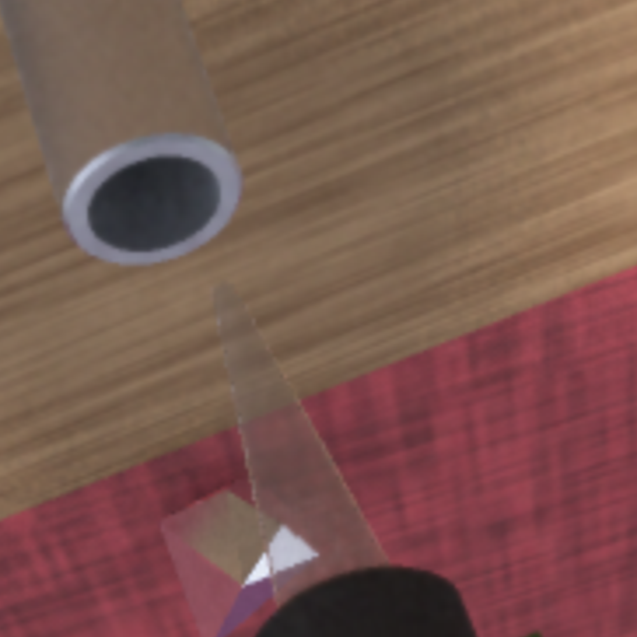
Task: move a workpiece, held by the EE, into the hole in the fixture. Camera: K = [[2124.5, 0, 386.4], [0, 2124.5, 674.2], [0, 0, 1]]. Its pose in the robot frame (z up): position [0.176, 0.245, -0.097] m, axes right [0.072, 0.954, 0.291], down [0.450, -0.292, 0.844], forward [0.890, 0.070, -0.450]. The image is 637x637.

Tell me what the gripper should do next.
Move the workpiece 2.8 mm left and 2.6 mm away from the camera. Then slide it straight in.

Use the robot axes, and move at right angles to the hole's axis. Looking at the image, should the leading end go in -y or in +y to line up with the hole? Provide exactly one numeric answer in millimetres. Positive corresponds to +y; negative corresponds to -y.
-2.7

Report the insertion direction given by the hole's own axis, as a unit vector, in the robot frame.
[0.00, 0.00, -1.00]

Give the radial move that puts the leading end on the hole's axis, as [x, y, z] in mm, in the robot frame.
[2.7, -2.7, 0.0]
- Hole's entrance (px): (154, 205)
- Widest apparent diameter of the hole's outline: 136 px
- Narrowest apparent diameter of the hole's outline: 91 px
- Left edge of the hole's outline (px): (89, 226)
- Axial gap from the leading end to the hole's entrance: 11.8 mm
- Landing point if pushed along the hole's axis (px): (182, 171)
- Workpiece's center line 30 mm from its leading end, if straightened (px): (338, 634)
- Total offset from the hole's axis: 3.8 mm
